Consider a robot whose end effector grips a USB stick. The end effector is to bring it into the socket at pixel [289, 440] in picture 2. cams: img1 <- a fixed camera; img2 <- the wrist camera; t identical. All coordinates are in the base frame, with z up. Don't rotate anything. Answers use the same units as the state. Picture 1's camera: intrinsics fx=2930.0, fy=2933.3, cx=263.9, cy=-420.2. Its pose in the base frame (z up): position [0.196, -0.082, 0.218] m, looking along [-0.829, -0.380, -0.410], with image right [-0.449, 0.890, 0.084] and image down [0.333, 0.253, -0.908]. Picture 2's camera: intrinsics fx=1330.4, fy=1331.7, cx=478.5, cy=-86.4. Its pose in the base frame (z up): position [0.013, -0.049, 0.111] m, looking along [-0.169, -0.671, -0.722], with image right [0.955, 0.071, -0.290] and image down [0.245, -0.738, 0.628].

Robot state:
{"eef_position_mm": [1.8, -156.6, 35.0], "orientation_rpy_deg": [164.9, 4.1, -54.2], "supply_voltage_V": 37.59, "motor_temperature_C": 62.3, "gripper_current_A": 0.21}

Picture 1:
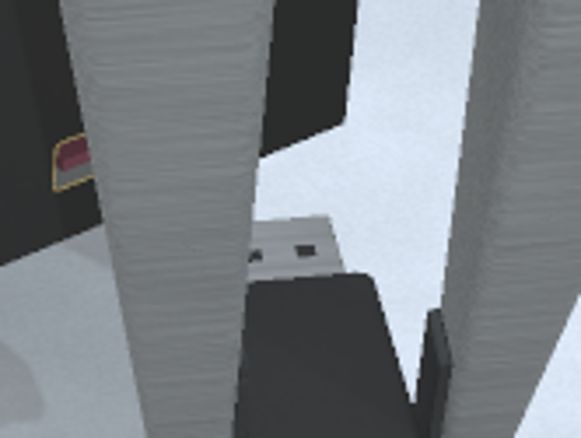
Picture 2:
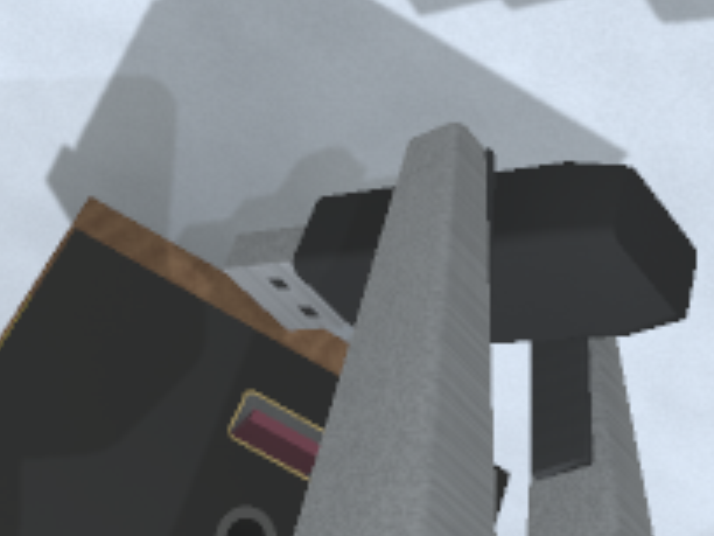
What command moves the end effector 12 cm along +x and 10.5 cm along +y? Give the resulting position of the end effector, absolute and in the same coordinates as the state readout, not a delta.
[121.8, -51.6, 35.0]
